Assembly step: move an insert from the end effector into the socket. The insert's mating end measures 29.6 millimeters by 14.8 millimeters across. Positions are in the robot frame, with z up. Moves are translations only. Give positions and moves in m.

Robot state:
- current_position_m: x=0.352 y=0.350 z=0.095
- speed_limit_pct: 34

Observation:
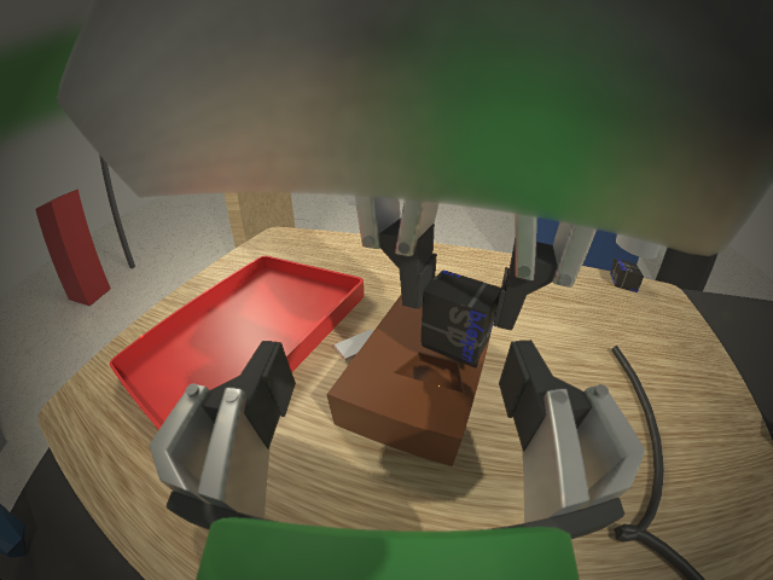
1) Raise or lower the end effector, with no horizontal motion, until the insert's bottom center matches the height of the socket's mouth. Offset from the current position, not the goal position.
x=0.000 y=0.000 z=-0.006
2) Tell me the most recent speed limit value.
34%
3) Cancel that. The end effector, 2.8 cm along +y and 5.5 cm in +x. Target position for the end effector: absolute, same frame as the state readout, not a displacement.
x=0.407 y=0.378 z=0.095
